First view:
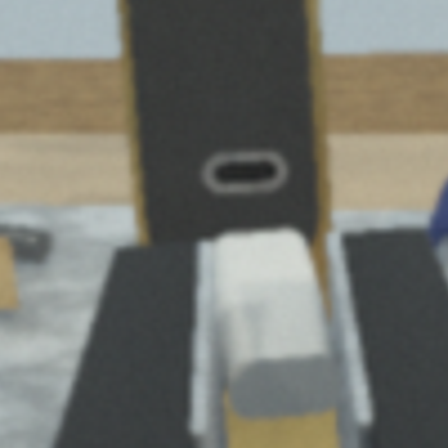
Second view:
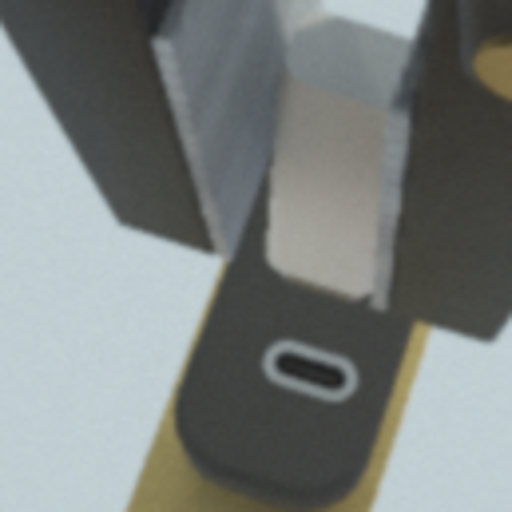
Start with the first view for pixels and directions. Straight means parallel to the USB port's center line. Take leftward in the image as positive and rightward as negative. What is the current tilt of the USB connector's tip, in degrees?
2.9°

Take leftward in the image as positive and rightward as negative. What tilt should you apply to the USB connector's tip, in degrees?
-2.9°

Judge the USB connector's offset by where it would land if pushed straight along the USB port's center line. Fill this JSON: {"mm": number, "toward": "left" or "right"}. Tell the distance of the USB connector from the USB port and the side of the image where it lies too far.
{"mm": 1, "toward": "right"}

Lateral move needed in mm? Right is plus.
-1 mm
